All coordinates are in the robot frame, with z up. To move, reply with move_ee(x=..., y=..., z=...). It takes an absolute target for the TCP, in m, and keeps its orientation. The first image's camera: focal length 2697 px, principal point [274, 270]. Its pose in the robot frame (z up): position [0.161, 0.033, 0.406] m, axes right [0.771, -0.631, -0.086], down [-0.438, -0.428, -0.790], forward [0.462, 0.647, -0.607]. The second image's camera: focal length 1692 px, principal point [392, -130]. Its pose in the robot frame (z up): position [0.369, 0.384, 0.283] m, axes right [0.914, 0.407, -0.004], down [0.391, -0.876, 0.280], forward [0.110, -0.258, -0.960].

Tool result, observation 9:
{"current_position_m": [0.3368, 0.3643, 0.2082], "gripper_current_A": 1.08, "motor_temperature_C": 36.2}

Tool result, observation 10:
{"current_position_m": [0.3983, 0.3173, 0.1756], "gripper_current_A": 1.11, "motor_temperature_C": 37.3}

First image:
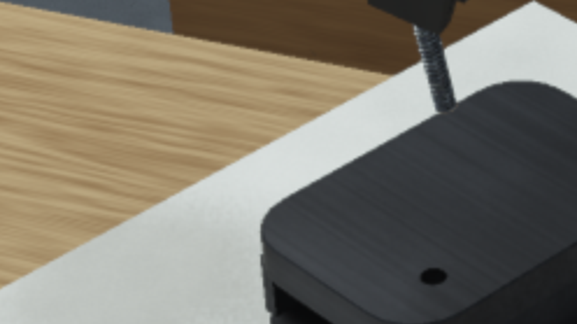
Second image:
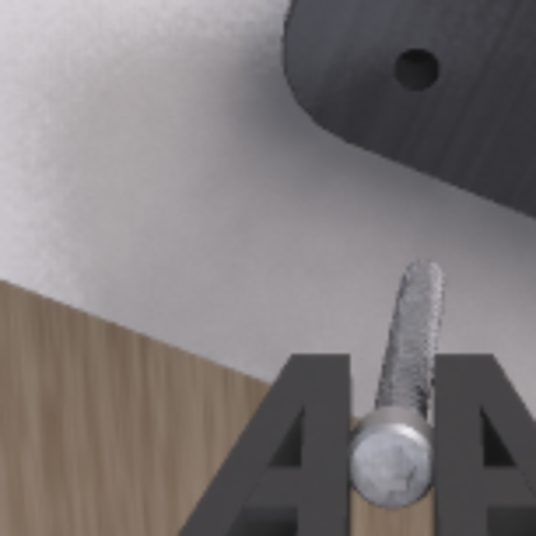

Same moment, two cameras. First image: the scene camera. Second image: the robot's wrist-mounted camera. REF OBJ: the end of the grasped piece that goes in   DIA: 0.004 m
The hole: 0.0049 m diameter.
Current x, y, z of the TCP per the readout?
[0.3983, 0.3173, 0.1756]

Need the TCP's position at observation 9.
[0.3368, 0.3643, 0.2082]

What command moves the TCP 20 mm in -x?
move_ee(x=0.3783, y=0.3173, z=0.1756)
